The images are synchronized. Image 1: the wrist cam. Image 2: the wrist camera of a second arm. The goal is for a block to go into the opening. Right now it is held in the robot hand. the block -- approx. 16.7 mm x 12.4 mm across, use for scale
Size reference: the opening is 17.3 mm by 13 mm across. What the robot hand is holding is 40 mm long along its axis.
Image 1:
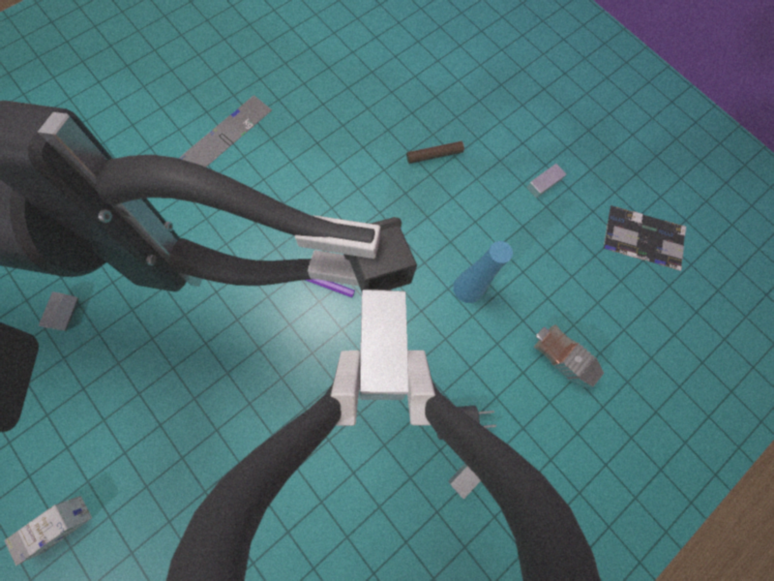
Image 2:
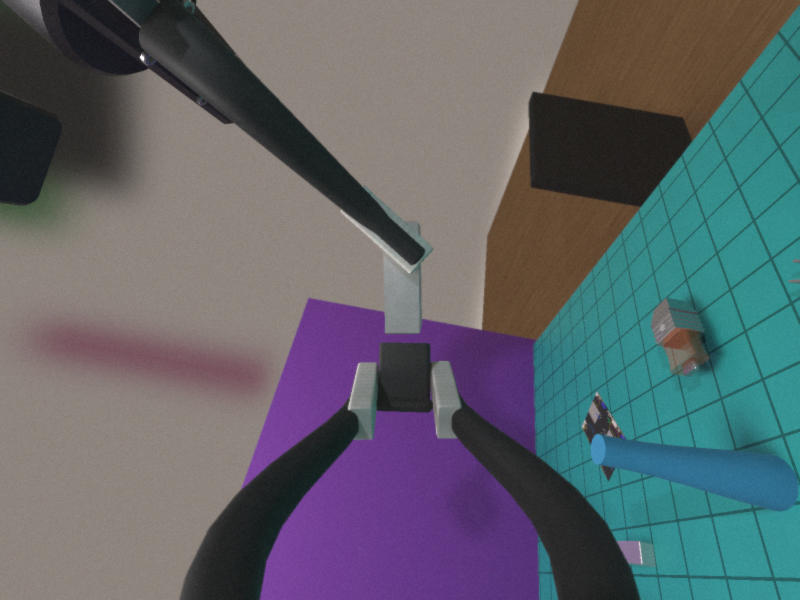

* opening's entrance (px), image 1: (389, 281)
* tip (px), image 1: (382, 296)
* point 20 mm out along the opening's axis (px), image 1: (407, 324)
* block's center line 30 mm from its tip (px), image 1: (382, 369)
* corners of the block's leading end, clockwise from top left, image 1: (364, 289), (403, 291), (399, 302), (362, 301)
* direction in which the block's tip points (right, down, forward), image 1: [-0.01, -0.90, 0.44]
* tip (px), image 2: (404, 330)
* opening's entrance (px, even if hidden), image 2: (406, 347)
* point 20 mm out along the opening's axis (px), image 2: (407, 297)
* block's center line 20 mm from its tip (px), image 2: (403, 277)
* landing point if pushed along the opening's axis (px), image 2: (404, 345)
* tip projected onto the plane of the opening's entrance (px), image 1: (377, 284)

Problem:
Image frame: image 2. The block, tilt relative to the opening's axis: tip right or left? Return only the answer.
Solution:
right

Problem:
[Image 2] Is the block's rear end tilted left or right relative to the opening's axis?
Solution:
left

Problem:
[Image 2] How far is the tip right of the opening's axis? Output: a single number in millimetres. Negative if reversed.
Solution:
-1

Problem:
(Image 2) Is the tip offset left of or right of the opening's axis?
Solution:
left

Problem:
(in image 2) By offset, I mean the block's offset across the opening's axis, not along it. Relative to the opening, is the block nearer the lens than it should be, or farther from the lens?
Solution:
Nearer

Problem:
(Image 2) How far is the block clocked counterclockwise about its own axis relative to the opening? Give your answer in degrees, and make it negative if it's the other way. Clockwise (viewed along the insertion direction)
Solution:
-1

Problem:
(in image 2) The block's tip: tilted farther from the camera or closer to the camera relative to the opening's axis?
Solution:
farther

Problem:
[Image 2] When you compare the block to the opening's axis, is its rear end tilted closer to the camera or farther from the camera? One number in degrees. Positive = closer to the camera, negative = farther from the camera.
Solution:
20

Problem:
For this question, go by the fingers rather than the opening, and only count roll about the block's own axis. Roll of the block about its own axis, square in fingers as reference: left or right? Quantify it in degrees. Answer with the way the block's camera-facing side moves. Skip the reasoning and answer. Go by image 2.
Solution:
left, 5°
